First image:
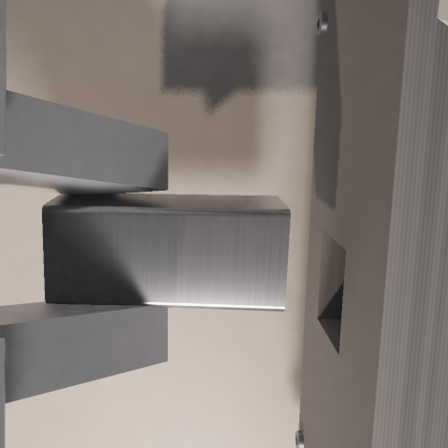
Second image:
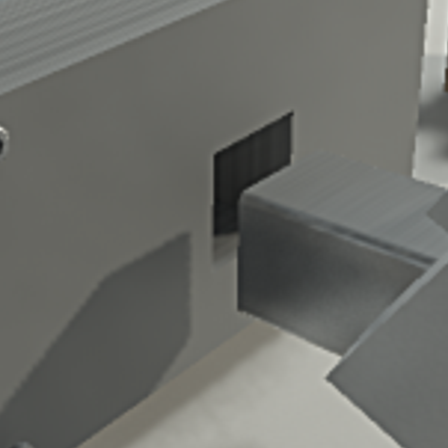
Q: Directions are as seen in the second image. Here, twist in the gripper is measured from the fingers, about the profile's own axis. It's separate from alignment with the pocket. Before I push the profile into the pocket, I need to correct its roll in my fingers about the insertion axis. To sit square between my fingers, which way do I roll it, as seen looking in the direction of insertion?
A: Counterclockwise
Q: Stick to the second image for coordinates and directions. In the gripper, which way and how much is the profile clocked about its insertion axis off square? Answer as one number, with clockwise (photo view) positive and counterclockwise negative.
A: 13°
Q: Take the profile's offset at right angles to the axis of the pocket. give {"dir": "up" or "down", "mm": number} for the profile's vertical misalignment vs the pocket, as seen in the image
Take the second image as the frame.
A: {"dir": "down", "mm": 4.3}
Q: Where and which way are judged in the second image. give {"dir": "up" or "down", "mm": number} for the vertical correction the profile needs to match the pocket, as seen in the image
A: {"dir": "up", "mm": 4.3}
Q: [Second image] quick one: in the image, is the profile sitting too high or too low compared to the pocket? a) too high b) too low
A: b
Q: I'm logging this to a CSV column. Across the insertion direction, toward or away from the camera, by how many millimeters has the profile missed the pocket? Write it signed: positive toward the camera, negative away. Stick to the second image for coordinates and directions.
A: 6.3
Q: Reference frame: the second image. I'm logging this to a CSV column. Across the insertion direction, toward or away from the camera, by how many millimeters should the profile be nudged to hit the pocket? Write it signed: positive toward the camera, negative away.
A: -6.3
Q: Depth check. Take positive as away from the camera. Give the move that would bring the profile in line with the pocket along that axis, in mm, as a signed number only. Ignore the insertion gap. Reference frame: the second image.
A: +6.3
